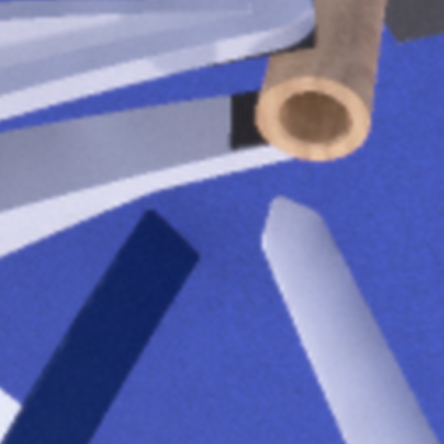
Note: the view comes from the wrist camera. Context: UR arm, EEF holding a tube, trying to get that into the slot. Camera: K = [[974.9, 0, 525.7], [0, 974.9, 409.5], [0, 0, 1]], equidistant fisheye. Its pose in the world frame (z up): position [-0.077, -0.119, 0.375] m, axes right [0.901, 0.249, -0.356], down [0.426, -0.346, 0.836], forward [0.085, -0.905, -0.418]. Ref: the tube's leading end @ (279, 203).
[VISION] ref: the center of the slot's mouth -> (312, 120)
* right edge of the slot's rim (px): (347, 126)
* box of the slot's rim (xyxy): [277, 94, 348, 145]
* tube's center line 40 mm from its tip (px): (381, 422)
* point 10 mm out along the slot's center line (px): (303, 174)
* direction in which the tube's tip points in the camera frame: [-0.43, -0.69, 0.58]
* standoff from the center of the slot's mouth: 11.1 mm
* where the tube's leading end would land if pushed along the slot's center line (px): (290, 143)
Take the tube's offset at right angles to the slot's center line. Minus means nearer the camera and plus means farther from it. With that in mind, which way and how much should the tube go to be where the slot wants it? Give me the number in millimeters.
-4.9 mm
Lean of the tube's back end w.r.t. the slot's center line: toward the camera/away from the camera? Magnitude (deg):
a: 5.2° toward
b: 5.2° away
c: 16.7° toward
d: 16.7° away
c
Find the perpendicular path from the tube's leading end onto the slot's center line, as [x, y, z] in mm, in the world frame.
[2.2, 4.7, -1.6]
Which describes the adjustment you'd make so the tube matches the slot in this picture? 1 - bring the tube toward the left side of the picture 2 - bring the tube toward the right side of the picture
2
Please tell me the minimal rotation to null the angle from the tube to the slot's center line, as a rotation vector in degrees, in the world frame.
[15, -21, -2]
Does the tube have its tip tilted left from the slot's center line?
yes
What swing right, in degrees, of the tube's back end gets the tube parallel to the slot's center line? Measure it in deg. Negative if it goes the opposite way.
-20.1
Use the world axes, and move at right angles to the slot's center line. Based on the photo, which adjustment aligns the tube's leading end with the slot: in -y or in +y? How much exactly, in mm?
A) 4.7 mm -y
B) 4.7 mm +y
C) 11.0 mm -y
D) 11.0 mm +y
B
